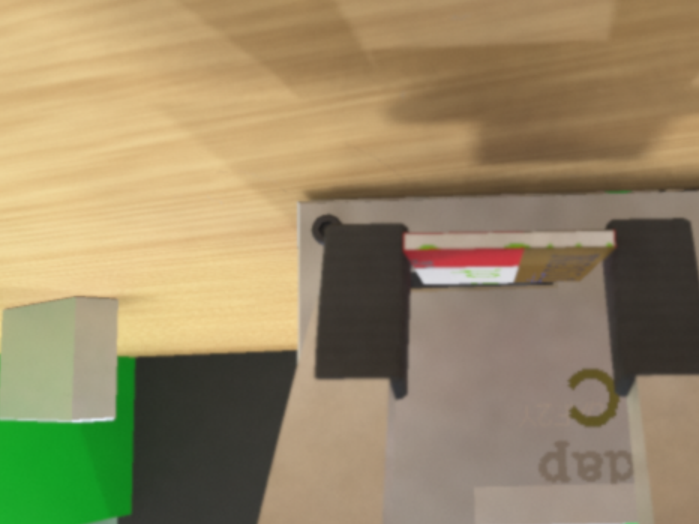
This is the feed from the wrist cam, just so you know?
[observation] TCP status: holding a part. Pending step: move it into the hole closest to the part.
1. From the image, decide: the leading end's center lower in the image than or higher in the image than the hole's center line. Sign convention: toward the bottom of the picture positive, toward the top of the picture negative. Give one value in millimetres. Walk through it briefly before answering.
Leading end at (501, 276), hole at (479, 277)
Gap along the axis ≈ 10.5 mm
Pushed straight in, it lands at (500, 284)
Its miss has a component of 6.3 px toward the bottom of the picture
Scale that way ≈ 5.91 px/mm
Offset = 6.3 / 5.91 = 1.1 mm
=> 1.1
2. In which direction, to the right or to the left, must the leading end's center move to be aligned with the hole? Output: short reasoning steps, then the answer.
Leading end at (501, 276), hole at (479, 277)
Gap along the axis ≈ 10.5 mm
Pushed straight in, it lands at (500, 284)
Its miss has a component of 20.9 px to the right
Scale that way ≈ 5.95 px/mm
Offset = 20.9 / 5.95 = 3.5 mm
=> left
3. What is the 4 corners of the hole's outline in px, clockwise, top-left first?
(405, 271), (553, 266), (553, 284), (405, 288)
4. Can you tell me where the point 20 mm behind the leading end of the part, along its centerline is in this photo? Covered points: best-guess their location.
(505, 256)
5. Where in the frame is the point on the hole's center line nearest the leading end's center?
(479, 269)
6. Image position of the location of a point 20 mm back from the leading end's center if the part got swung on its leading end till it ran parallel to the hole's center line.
(505, 256)
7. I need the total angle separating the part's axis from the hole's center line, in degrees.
0
